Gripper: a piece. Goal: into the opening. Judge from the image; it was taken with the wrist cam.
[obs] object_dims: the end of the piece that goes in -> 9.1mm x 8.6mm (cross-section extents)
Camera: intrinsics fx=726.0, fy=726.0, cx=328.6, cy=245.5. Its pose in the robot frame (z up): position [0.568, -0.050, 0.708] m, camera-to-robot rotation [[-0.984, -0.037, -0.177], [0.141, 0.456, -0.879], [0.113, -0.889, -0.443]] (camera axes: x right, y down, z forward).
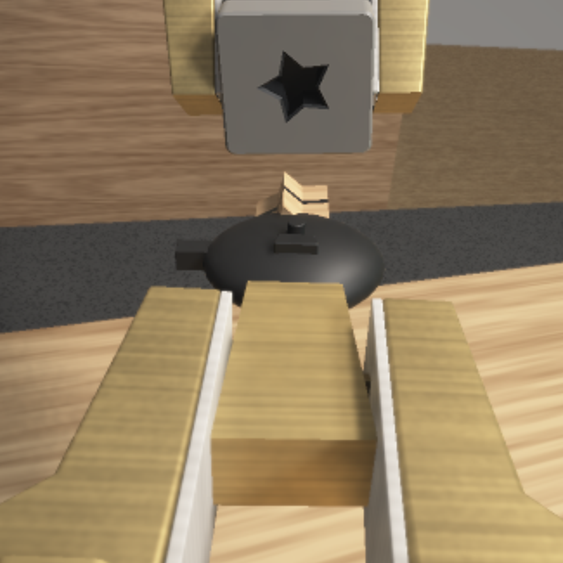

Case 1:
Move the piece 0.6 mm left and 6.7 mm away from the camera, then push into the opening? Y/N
No. That move goes the wrong way. Turn the piece 4° counterclockwise, as seen from its back end. Shift the piece 0.6 mm left and 6.7 mm toward the camera. Then slide it straight in.
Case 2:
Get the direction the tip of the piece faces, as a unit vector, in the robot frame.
[-0.09, -0.99, 0.12]
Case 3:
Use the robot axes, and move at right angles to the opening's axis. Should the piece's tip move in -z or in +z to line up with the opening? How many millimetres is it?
6.6 mm +z
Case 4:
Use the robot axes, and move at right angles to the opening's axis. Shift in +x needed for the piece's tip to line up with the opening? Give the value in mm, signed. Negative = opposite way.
+0.9
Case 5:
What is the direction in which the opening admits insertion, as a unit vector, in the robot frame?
[-0.11, -0.99, 0.12]
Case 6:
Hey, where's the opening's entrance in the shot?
[296, 87]
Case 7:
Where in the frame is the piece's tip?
[295, 202]
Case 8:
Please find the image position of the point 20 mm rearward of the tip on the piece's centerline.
[294, 299]
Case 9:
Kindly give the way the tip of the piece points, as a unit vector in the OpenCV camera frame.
[-0.04, -0.55, 0.83]
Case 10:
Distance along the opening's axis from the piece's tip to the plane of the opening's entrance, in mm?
22.1 mm
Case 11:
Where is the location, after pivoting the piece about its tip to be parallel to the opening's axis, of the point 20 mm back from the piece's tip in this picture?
[290, 299]
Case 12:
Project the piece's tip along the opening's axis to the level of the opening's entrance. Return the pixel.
[298, 130]
